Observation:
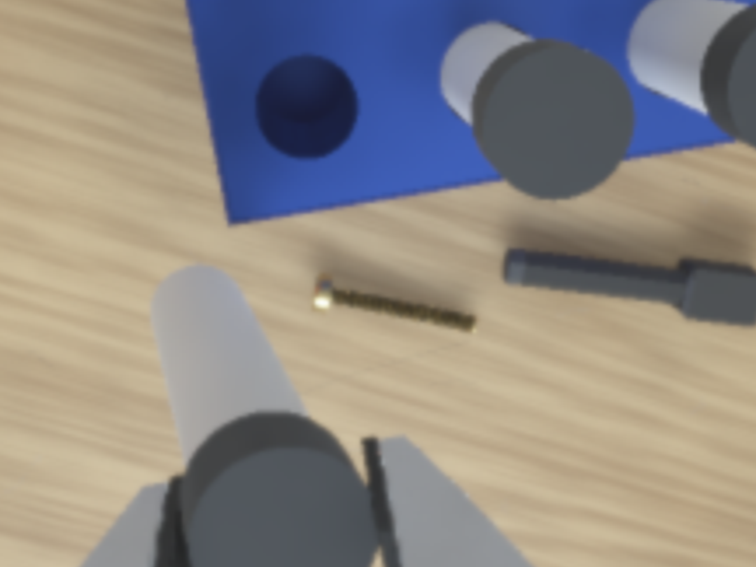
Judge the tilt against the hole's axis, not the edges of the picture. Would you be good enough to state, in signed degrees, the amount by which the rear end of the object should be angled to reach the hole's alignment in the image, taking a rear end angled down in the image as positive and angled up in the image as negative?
+3°
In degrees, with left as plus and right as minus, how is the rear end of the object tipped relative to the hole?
-8°
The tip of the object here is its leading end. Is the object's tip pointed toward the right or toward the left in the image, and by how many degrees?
Toward the left, 8°
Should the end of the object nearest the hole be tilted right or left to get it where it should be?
right
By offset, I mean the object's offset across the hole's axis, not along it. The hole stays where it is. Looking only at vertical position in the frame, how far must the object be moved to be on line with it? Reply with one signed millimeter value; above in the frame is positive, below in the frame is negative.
+30.9 mm
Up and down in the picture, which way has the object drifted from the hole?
Down
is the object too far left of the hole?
yes
